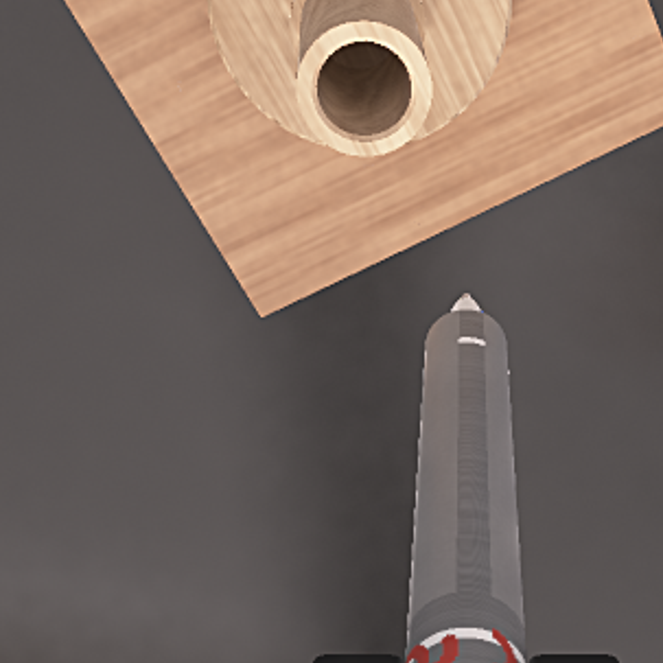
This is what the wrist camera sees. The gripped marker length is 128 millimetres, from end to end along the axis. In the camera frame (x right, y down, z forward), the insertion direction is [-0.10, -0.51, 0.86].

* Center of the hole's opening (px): [364, 90]
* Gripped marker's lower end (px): [466, 296]
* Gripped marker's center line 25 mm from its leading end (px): [466, 359]
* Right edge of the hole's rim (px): [411, 82]
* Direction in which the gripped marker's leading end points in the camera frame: [0.00, -0.50, 0.87]
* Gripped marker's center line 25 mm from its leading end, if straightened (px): [480, 361]
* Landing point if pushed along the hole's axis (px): [462, 280]
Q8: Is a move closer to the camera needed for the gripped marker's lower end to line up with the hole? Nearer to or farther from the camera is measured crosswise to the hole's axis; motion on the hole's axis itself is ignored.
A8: Yes
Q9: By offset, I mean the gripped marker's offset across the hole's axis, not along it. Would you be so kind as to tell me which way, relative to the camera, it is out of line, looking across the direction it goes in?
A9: Away from the camera
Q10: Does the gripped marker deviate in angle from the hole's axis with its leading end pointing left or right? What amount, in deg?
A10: 5 degrees right
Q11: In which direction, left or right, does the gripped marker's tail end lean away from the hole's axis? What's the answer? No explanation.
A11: Left
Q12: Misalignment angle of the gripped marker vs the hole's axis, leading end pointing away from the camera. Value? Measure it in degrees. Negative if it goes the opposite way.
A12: 2
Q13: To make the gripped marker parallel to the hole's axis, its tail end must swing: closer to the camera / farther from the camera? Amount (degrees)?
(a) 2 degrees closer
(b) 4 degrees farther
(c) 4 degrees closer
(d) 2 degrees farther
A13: d
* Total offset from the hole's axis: 38.7 mm
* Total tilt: 6 degrees
